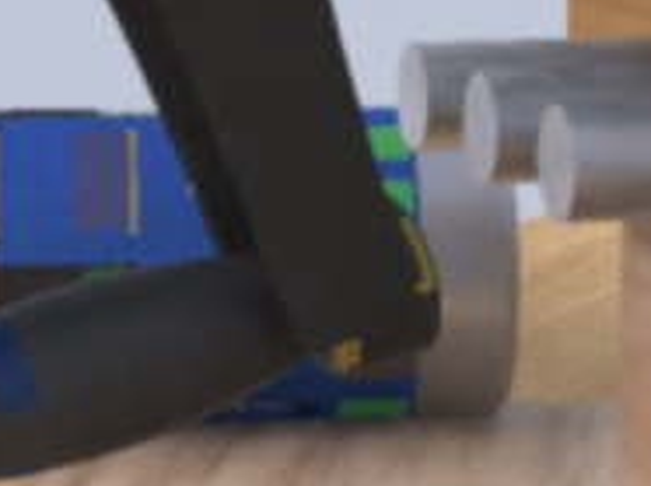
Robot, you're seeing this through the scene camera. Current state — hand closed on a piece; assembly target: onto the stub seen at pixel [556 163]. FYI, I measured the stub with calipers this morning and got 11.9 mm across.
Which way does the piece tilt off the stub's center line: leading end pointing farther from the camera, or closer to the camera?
farther
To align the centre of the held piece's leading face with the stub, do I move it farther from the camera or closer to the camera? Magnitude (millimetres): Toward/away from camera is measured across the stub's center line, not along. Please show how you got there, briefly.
Leading end at [401, 271], stub at [556, 163]
Gap along the axis ≈ 15.8 mm
Pushed straight on, it lands at [556, 263]
Its miss has a component of 4.5 px farther from the camera
Scale that way ≈ 3.12 px/mm
Offset = 4.5 / 3.12 = 1.4 mm
=> 1.4 mm closer
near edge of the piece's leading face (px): [436, 267]
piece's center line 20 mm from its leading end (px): [216, 329]
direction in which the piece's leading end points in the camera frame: [0.83, -0.26, 0.50]
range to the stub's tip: 43.0 cm
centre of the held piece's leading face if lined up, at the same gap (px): [401, 170]
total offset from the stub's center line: 9.9 mm
